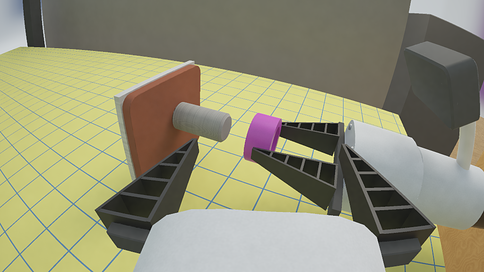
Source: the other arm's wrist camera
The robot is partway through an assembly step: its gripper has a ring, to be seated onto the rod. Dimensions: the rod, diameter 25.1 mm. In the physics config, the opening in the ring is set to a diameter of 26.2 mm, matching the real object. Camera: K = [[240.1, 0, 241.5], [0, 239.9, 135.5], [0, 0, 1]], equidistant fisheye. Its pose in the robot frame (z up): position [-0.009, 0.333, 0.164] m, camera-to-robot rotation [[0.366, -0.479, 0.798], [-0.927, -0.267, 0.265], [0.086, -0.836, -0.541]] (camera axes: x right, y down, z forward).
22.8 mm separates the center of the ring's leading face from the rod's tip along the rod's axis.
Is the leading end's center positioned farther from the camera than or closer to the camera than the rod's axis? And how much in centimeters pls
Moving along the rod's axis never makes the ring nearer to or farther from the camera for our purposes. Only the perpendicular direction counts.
Unclear from this view: probably between 0.6 cm closer and 0.5 cm farther. A closer look or another angle would help.
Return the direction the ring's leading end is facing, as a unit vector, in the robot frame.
[0.00, 1.00, 0.00]
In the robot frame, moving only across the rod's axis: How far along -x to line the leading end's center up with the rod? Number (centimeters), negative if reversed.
0.0
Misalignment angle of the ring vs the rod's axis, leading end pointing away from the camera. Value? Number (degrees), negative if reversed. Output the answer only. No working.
0
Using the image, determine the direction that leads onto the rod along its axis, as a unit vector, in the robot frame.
[0.00, 1.00, 0.00]
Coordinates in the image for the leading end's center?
(252, 136)
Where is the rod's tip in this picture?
(226, 128)
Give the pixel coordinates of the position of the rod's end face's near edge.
(222, 127)
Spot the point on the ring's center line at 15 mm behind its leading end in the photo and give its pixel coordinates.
(270, 141)
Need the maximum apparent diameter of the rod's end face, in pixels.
25 px
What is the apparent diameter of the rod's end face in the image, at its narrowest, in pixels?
8 px
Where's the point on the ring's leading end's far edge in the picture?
(257, 137)
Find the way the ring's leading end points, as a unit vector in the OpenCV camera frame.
[-0.93, -0.27, 0.26]
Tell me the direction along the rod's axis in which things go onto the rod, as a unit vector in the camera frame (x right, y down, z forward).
[-0.93, -0.27, 0.26]
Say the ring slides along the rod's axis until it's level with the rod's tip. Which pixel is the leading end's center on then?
(226, 129)
